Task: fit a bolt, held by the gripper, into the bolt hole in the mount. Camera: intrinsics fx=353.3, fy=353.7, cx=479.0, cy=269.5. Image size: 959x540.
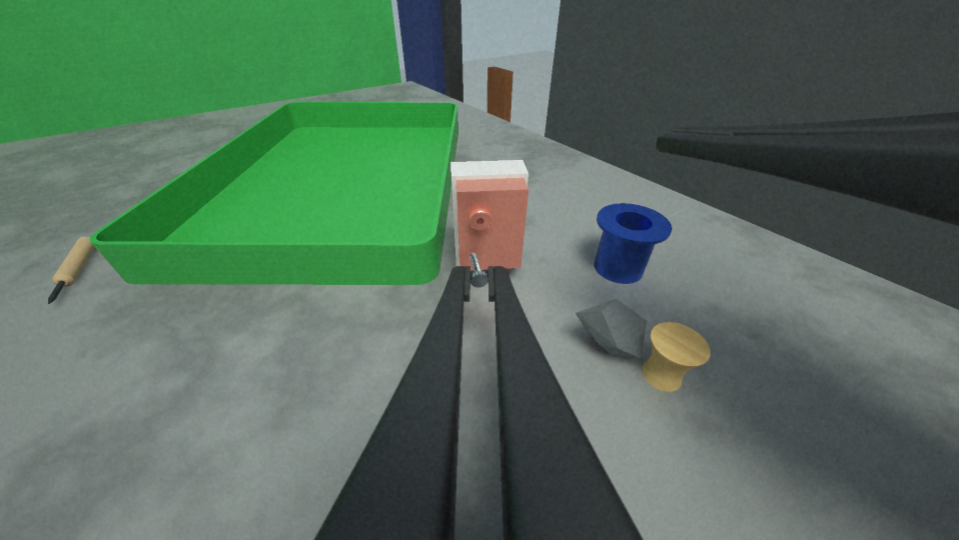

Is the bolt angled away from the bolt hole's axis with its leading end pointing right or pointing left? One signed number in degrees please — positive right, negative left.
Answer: -5

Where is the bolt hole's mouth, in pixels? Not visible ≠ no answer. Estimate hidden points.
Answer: [480, 221]

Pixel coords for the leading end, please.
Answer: [473, 255]

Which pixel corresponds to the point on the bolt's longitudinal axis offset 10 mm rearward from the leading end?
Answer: [477, 270]

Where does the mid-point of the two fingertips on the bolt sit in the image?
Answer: [479, 269]

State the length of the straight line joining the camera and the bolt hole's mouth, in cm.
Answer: 16.9 cm

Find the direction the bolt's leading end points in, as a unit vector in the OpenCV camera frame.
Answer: [-0.17, -0.64, 0.75]

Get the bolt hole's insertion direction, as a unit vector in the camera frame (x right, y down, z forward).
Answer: [-0.08, -0.64, 0.76]

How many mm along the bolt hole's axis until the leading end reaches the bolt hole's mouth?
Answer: 25.4 mm

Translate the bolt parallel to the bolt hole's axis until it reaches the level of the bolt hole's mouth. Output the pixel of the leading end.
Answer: [469, 222]

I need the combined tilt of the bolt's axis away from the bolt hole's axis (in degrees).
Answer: 5
